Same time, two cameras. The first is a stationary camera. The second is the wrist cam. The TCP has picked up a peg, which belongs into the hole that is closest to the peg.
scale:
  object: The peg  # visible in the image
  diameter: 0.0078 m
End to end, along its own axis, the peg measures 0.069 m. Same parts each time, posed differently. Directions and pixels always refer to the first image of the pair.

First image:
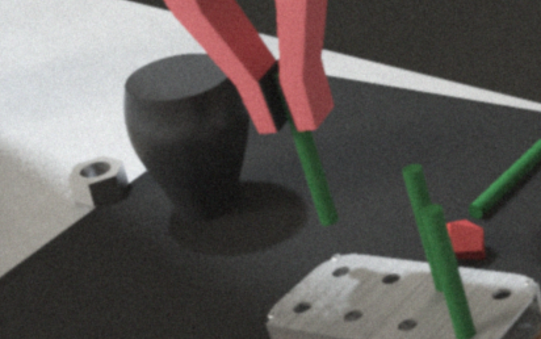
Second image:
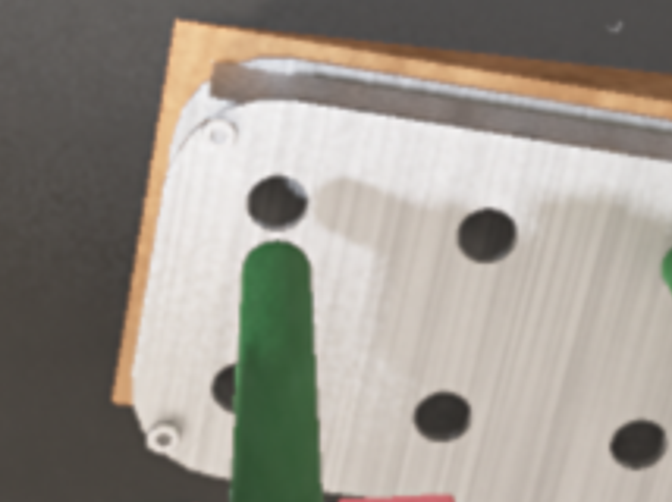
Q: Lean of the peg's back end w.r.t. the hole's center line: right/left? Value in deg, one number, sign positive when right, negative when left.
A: 0

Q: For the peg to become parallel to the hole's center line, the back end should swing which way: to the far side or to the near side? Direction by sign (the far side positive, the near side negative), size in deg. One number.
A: 0

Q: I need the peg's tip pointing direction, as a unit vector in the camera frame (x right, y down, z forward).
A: [0.23, 0.89, 0.39]

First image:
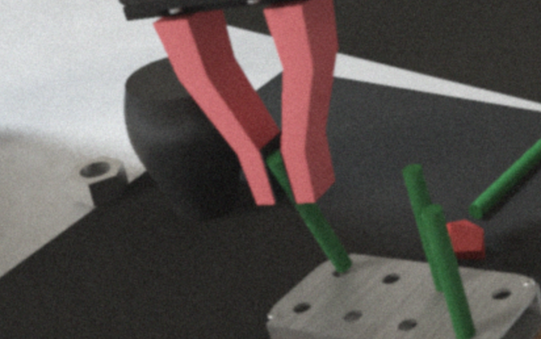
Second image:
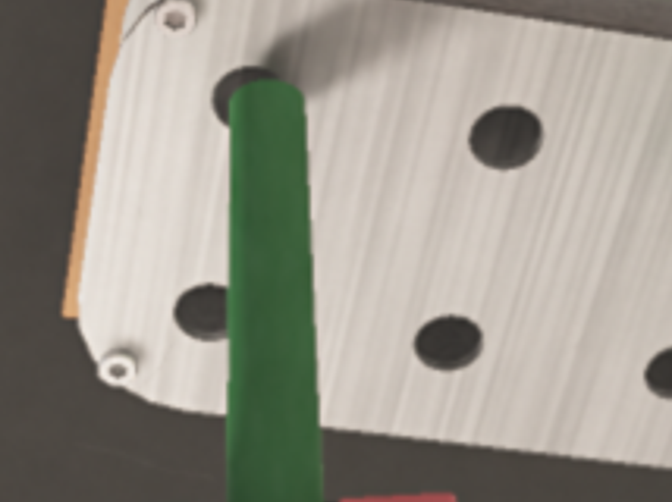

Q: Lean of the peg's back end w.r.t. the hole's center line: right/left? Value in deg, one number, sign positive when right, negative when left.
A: -11

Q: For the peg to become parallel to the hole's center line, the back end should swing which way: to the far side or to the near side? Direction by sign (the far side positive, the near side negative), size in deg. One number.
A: 17

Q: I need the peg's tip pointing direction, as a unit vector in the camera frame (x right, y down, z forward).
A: [0.33, 0.69, 0.65]

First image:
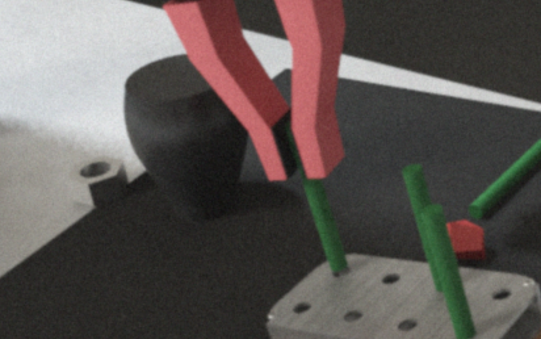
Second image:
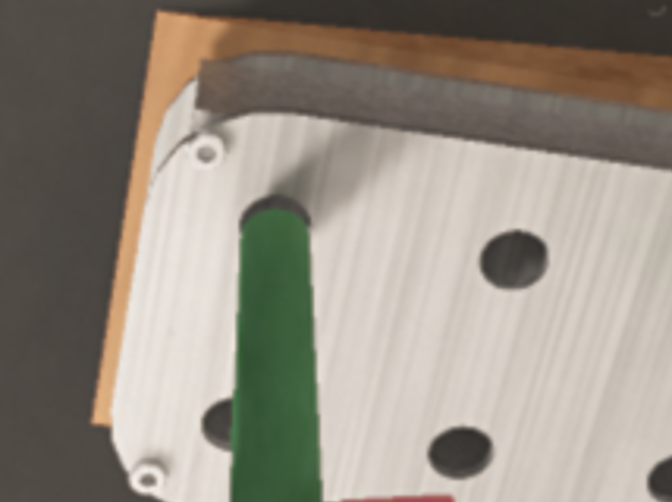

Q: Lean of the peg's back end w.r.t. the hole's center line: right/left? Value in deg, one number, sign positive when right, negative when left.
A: 0

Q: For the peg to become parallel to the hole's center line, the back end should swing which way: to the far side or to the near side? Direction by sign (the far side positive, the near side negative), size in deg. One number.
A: 0

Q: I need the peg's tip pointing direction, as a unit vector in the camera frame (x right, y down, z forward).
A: [0.23, 0.89, 0.39]

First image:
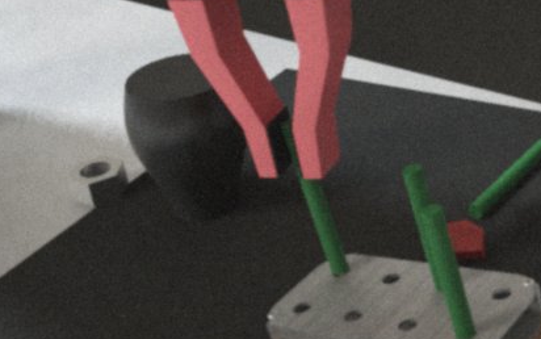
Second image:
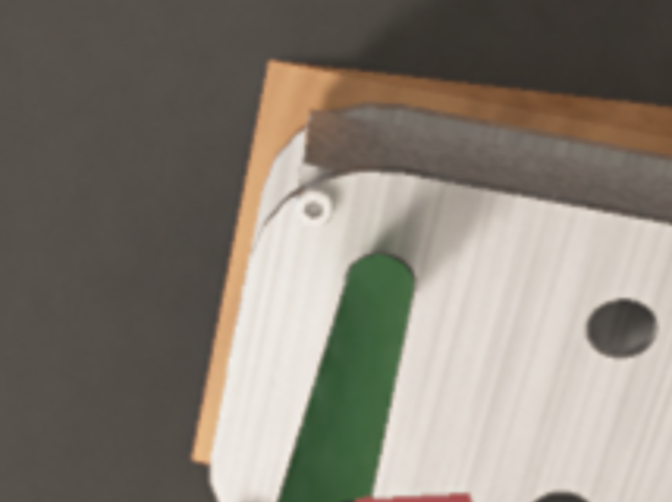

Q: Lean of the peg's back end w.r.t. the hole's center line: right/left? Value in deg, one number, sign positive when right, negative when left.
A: -1

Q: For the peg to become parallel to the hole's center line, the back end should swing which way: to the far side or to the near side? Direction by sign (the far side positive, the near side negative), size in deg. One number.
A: -9

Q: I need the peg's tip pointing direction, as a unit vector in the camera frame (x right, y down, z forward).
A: [0.29, 0.93, 0.25]

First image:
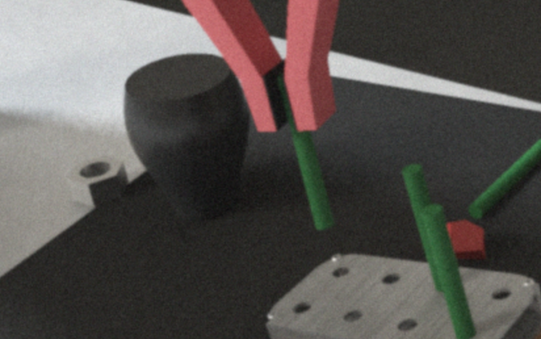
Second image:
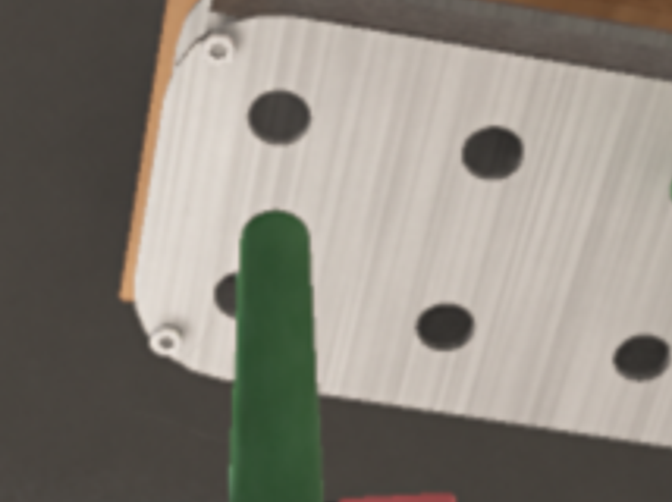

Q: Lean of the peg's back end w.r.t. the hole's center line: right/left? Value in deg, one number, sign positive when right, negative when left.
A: 3

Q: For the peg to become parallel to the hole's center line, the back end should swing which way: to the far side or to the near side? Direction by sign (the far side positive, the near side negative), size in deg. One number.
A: 0

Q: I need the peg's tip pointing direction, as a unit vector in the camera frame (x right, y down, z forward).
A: [0.18, 0.90, 0.39]
